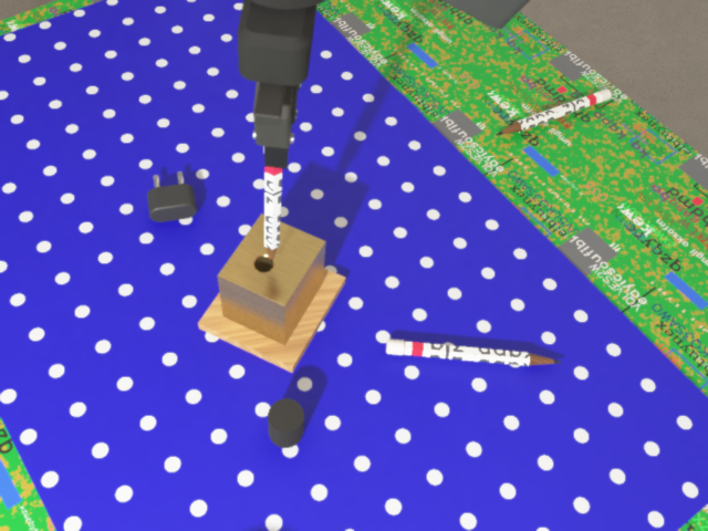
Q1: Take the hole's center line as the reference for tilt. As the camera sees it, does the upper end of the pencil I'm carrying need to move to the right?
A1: No
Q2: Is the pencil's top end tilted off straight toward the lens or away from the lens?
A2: Toward the lens, 3.5 degrees.
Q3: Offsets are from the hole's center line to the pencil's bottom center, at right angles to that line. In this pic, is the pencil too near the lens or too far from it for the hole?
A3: Too near
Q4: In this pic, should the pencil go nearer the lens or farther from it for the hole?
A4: Farther
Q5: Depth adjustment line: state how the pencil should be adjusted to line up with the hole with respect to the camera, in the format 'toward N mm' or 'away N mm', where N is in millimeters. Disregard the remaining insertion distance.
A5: away 4.0 mm
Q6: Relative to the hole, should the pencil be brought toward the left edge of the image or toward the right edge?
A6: It should be brought toward the left edge.
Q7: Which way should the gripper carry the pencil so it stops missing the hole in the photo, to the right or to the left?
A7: It should carry it to the left.
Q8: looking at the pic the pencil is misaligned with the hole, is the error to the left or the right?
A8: to the right
